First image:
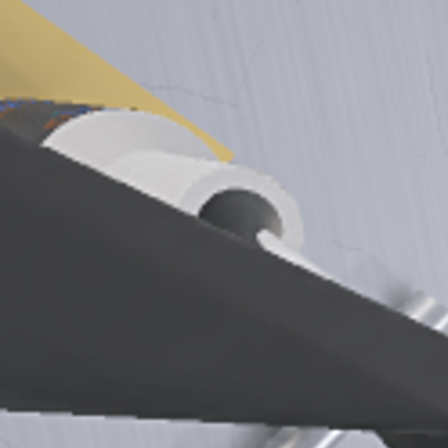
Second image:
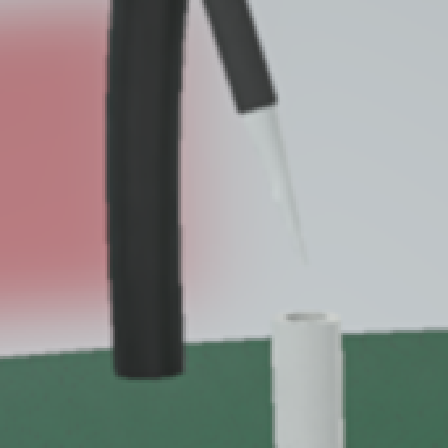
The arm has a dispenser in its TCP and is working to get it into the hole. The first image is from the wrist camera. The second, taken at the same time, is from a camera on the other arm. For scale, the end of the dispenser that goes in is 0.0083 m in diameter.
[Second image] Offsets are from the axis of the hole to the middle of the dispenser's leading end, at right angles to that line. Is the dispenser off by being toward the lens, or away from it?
Away from the lens, 0.9 mm.
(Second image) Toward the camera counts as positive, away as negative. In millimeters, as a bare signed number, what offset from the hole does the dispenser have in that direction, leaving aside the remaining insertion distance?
-0.9
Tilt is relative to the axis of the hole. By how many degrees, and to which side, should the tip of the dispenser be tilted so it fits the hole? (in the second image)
14° to the left
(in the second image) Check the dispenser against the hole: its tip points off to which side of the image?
Right
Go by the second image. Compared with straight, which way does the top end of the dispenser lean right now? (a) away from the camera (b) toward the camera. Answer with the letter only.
a
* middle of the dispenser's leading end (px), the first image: (264, 236)
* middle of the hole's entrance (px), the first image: (240, 229)
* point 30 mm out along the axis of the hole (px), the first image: (322, 250)
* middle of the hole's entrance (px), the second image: (305, 316)
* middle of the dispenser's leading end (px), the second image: (304, 265)
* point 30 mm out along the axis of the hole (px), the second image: (301, 191)
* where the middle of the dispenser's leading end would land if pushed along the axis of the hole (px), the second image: (306, 316)
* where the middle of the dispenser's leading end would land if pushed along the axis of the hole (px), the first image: (232, 228)
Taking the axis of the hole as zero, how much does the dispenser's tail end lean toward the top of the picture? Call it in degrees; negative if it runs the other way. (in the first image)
-14
